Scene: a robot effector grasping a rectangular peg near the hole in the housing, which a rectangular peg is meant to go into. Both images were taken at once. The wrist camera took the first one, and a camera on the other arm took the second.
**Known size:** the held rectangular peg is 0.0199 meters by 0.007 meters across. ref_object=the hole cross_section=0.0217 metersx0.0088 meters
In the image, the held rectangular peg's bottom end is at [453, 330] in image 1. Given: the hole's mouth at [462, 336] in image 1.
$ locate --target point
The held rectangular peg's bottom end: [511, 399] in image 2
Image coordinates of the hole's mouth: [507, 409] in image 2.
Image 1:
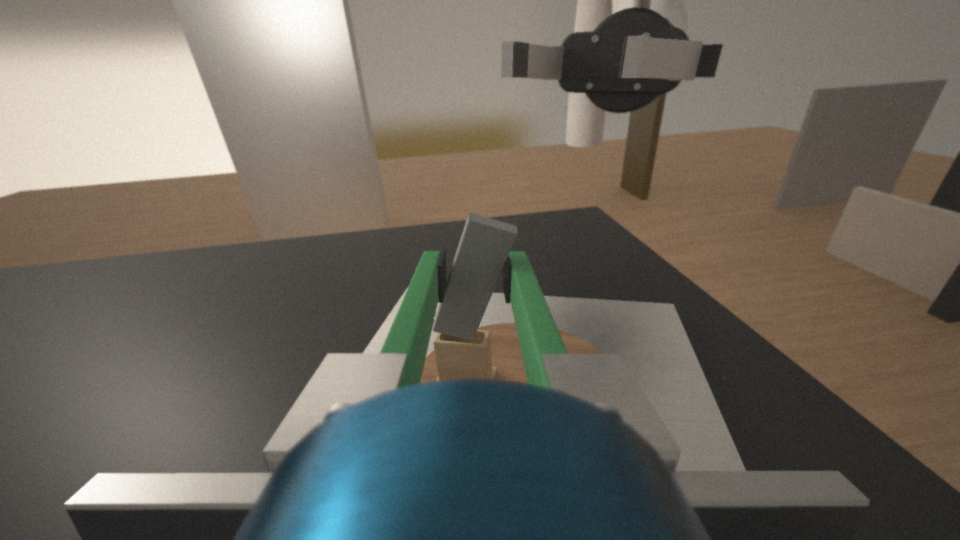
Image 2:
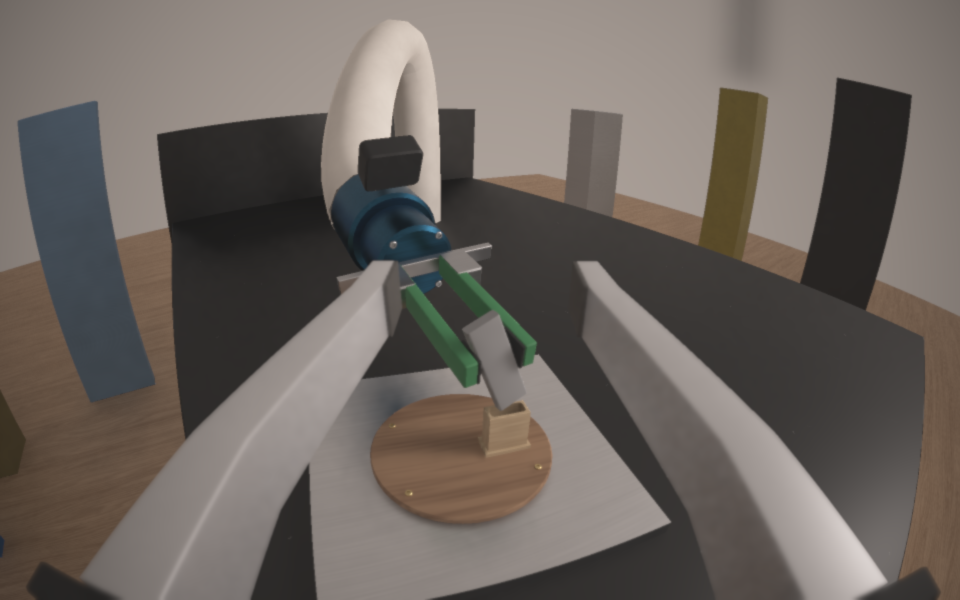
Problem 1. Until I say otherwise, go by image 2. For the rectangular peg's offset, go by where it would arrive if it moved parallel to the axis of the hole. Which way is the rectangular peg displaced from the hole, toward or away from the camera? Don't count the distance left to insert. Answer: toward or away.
away

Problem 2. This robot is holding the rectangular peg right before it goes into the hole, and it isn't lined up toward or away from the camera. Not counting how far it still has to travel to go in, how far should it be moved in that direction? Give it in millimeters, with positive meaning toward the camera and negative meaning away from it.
+3.8 mm

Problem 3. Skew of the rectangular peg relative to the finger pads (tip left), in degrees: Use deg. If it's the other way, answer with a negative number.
-17

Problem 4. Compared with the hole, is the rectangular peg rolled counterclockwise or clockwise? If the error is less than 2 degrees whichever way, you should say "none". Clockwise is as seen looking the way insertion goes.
Counterclockwise

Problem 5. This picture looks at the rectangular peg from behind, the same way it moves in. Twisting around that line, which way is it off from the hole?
Counterclockwise.

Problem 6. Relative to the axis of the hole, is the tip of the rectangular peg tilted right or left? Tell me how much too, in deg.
Right, 19 degrees

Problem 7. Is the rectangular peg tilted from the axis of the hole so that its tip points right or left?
Right

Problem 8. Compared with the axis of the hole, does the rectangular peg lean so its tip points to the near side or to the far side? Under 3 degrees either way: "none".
Far side

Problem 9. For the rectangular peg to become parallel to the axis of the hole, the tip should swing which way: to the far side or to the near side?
Near side

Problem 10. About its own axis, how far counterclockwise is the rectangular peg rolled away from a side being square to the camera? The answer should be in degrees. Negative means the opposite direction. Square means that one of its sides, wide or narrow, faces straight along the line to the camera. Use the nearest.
+19
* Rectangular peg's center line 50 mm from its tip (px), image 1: [486, 241]
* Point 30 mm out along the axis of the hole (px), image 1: [456, 282]
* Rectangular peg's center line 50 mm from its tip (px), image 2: [485, 334]
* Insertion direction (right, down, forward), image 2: [-0.03, 0.91, 0.41]
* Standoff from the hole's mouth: 5.1 mm
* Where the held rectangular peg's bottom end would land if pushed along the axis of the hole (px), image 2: [510, 405]
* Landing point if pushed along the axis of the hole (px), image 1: [454, 339]

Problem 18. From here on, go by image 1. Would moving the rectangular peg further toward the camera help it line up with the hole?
No

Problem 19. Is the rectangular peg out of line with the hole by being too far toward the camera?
Yes
